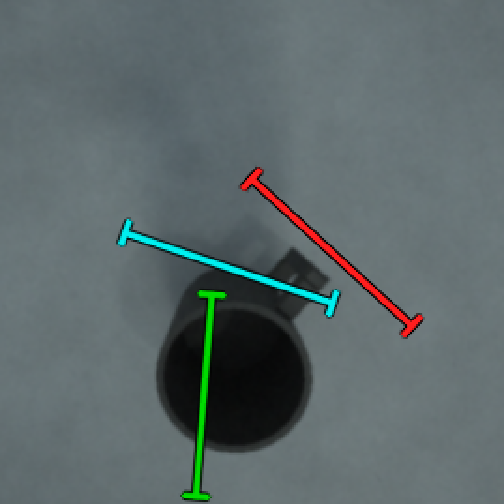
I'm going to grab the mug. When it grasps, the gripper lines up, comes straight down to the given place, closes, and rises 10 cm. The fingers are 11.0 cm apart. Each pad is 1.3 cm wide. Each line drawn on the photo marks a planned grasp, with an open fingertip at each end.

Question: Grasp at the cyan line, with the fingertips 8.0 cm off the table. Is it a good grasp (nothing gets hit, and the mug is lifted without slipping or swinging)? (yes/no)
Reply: yes
